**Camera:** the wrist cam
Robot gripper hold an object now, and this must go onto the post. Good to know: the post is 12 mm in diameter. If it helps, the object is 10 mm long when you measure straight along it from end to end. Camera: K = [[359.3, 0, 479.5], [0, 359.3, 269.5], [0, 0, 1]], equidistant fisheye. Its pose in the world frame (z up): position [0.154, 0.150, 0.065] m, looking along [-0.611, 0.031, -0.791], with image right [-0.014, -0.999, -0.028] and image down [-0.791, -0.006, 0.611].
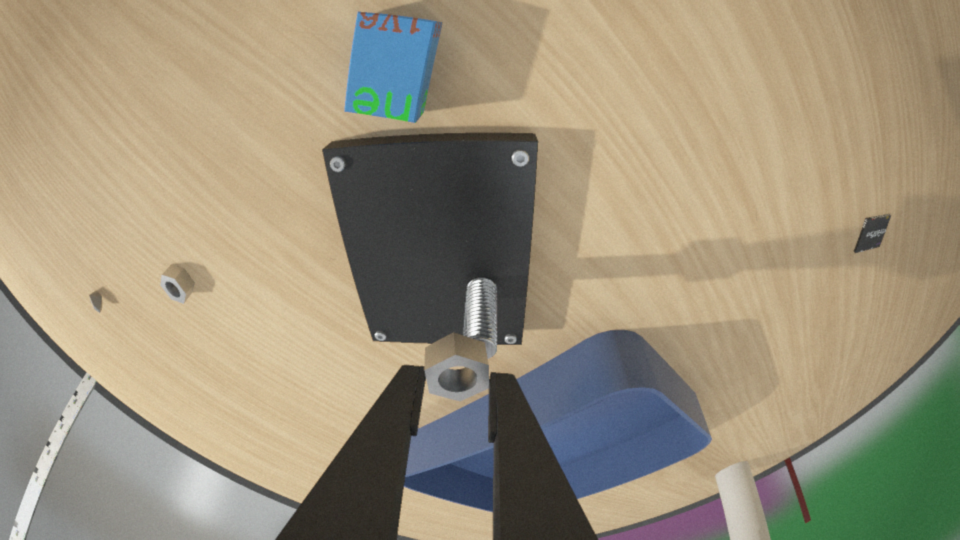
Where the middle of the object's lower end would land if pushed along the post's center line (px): (456, 349)

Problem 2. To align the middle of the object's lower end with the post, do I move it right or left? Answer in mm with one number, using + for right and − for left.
7.6

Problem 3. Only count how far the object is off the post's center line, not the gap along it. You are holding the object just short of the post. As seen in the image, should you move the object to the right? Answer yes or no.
Yes

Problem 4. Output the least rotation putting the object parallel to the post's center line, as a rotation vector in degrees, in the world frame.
[-8, -6, 0]
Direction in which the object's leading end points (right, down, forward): [-0.11, -0.52, 0.85]
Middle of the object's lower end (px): (455, 356)
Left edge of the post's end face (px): (462, 349)
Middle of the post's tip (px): (479, 350)

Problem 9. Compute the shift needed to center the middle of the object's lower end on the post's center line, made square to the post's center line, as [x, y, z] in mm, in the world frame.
[-0.2, -7.6, 0.0]
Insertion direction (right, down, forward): [0.03, -0.61, 0.79]
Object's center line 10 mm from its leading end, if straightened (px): (453, 381)

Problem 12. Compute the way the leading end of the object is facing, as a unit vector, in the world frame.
[-0.10, 0.14, -0.99]

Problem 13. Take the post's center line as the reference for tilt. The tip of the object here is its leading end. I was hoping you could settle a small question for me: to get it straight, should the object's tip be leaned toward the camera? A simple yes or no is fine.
Yes

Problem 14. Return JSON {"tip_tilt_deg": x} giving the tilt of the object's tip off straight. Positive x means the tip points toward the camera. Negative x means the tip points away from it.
{"tip_tilt_deg": -7}
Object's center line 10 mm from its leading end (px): (457, 379)

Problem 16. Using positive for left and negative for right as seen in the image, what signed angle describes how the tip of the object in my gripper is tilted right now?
7°

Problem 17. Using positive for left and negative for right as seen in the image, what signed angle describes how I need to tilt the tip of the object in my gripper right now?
-7°
